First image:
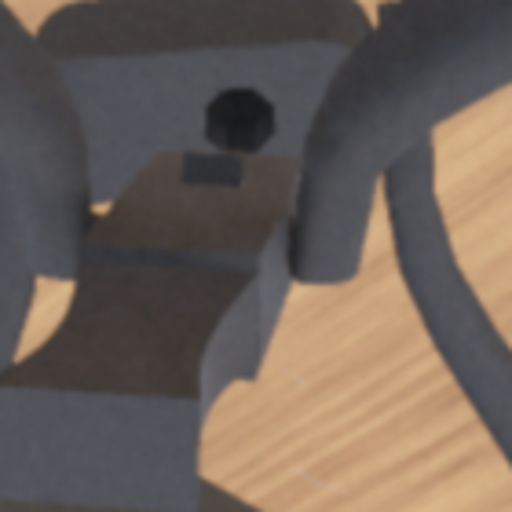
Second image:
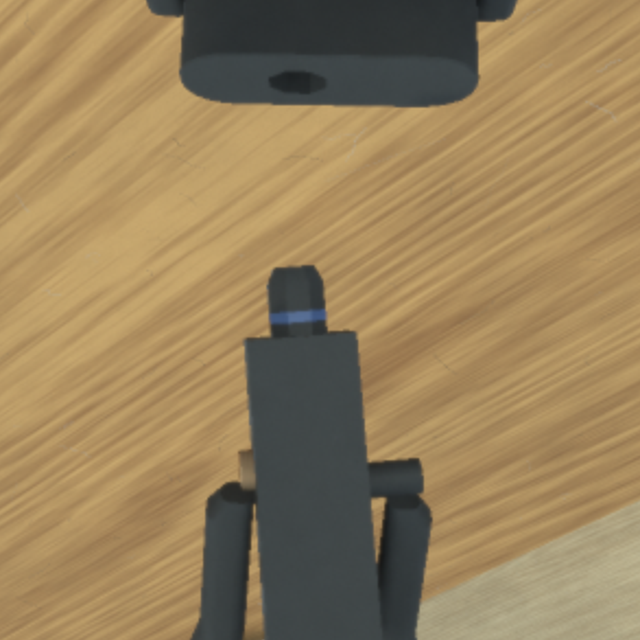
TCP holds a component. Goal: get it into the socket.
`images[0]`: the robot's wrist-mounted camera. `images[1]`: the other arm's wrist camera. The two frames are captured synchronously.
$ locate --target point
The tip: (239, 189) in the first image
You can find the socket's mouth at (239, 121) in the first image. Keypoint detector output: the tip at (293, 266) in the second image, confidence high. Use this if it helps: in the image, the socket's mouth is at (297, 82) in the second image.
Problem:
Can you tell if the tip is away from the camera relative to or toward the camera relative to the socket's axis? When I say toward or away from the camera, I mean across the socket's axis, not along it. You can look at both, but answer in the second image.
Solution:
away
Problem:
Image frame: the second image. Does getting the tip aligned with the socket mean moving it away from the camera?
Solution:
no
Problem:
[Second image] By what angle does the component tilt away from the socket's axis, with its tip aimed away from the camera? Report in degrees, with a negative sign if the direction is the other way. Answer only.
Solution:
-14
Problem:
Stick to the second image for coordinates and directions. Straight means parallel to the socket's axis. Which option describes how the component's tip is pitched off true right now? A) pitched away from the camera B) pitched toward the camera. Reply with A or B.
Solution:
B
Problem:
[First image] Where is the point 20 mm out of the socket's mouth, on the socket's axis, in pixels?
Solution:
(241, 215)
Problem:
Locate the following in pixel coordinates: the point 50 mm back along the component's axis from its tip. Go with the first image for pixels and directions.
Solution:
(151, 339)
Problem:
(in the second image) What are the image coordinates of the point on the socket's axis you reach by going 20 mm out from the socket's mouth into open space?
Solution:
(293, 261)
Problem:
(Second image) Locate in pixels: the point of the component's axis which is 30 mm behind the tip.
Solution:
(316, 566)
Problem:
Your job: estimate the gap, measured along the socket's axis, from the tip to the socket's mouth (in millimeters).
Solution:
19.9 mm
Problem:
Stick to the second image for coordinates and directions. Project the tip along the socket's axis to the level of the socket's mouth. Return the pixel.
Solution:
(298, 90)
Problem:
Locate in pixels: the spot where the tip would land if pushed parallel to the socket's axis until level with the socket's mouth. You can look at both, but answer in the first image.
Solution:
(237, 98)
